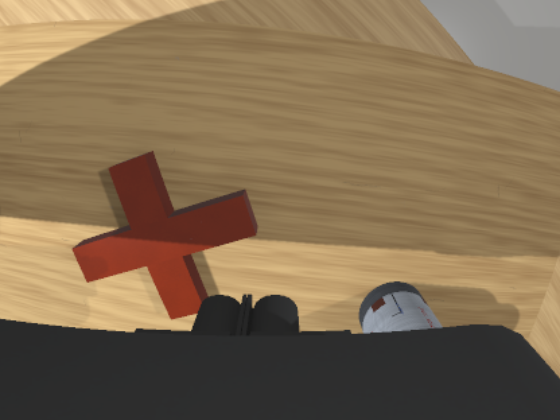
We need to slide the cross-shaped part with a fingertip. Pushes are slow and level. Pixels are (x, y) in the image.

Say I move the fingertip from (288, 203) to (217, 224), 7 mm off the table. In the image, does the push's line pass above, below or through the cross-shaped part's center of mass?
Through it

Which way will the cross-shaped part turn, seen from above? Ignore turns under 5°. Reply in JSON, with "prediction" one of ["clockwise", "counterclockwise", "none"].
{"prediction": "none"}
